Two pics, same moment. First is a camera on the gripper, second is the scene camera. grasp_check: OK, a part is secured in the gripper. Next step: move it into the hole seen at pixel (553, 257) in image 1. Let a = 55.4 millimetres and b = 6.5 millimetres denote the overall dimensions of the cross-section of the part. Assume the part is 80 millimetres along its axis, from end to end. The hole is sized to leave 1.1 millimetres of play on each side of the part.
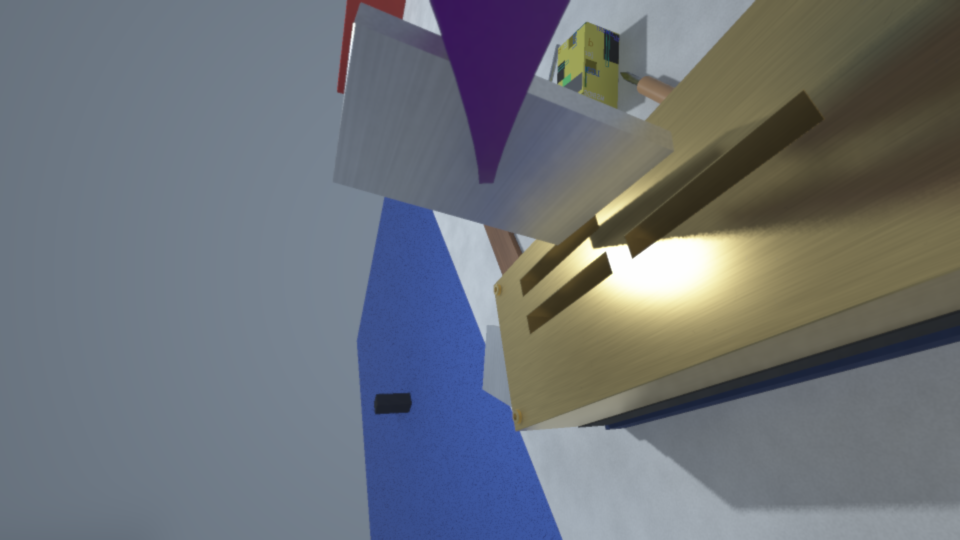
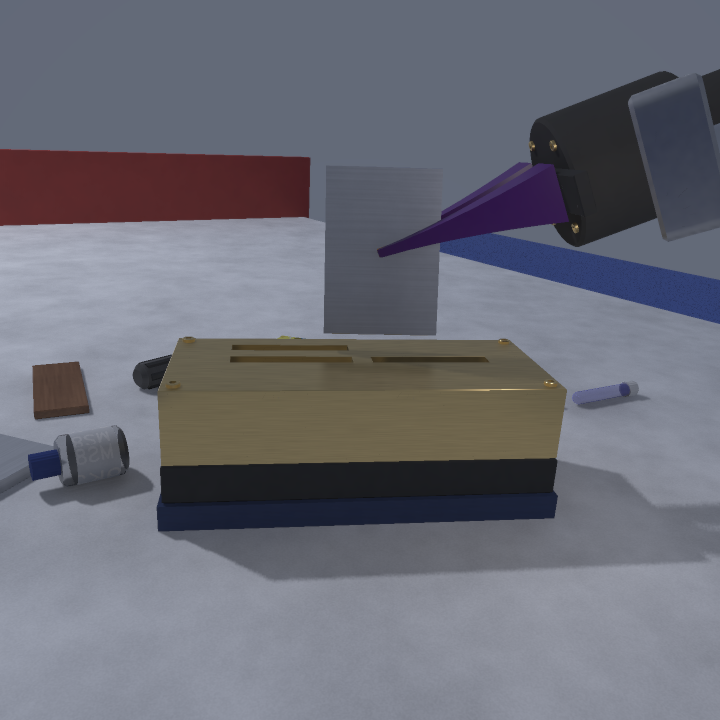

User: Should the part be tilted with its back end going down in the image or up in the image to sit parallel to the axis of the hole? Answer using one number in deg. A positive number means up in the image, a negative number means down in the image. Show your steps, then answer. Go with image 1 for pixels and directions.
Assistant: Leading end at [605, 198]
50 mm back along its center line: [454, 147]
If it were straight, that would be at [454, 170]
The difference has a component of 25.0 px up in the image
At about 3.79 px/mm, that's 25.0 / 3.79 = 6.6 mm
Its back end leans asin(6.6 / 50) = 8° that way, so its leading end points down in the image
Answer: -8
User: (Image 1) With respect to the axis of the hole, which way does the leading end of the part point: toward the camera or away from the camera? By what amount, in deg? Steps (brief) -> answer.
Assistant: If it were straight, the part would be seen about 52° from end-on
It's seen about 59° from end-on
Its back end leans 59 - 52 = 7° away from the camera, so its leading end points toward the camera
Answer: toward, 7°
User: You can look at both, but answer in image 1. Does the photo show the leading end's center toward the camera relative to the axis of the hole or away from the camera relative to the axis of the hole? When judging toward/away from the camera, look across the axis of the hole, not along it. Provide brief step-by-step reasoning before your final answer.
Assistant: Image 1: leading end at [605, 198], hole at [553, 257]
Image 2: leading end at [379, 333], hole at [290, 347]
Let g be the gap along the axis, d the offset away from image 1's camera, and s the offset downward in image 1
s ≈ -23.2 mm
In image 1 it looks -13.7 mm out along the axis: 0.84 g + 0.54 d + 0.04 s = -13.7
In image 2 it looks 43.7 mm across the axis (right is positive): -0.82 d - 0.58 s = 43.7
Solving: g = 8.5 mm, d = -36.9 mm
Answer: toward
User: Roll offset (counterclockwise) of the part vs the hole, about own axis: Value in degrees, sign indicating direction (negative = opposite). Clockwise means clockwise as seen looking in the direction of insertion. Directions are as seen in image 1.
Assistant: -6
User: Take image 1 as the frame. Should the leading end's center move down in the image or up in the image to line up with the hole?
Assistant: down
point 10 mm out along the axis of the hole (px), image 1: [532, 255]
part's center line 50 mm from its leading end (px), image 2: [382, 231]
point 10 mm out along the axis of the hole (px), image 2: [291, 328]
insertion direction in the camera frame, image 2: [-0.05, 0.95, 0.32]
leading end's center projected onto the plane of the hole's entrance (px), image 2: [378, 350]
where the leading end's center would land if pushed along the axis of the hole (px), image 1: [627, 202]
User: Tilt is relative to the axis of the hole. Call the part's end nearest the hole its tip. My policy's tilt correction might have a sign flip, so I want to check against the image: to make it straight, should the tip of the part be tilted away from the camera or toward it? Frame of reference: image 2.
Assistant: The tip should be tilted away from the camera.
